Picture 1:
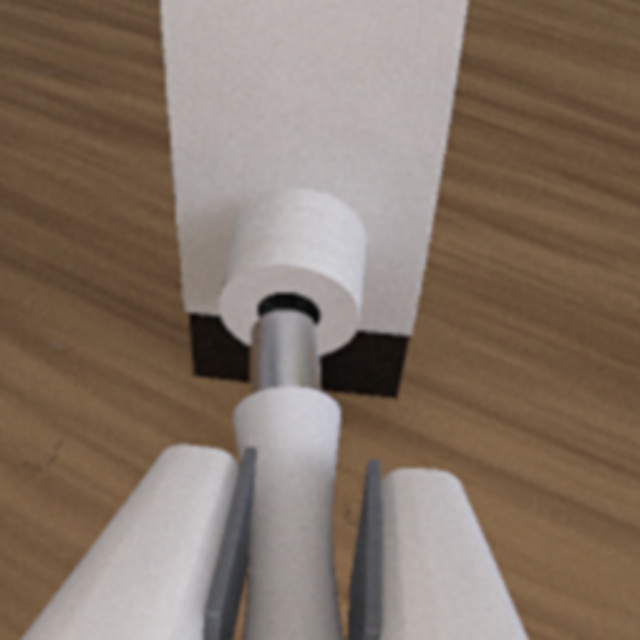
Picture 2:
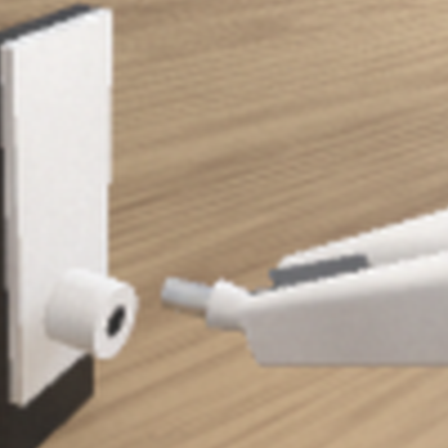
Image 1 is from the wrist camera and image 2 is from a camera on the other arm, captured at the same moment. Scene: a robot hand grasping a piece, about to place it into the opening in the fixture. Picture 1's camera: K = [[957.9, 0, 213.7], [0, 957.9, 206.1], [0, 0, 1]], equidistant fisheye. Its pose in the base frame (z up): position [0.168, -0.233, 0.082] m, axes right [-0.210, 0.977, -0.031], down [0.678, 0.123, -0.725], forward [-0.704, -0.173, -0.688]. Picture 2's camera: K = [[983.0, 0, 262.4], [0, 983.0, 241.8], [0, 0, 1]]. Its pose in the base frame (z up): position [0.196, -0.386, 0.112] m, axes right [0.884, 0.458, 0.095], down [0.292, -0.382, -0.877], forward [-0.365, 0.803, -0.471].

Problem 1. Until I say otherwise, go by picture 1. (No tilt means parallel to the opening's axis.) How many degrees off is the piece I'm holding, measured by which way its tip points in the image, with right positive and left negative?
-9°

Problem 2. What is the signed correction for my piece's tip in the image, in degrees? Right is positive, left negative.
9°

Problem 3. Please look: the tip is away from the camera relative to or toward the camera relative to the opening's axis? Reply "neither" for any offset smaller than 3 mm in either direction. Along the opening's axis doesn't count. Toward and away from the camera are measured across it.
toward

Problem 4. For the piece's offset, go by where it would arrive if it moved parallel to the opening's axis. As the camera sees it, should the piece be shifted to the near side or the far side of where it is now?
the far side

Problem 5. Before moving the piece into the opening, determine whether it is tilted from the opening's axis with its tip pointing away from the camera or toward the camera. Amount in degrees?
0 degrees
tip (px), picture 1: (283, 330)
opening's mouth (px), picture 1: (288, 313)
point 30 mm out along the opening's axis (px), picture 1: (250, 548)
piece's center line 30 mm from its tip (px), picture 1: (292, 619)
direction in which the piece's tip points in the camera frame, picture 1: [0.02, -0.70, 0.71]
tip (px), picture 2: (166, 292)
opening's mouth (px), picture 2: (115, 322)
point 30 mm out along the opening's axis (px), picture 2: (244, 367)
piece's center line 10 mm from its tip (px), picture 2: (213, 304)
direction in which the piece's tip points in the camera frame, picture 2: [-0.95, -0.23, 0.20]
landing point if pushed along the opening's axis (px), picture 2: (118, 276)
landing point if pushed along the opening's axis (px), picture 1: (296, 248)

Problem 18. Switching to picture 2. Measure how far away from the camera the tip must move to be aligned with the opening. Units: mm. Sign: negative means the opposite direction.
+6
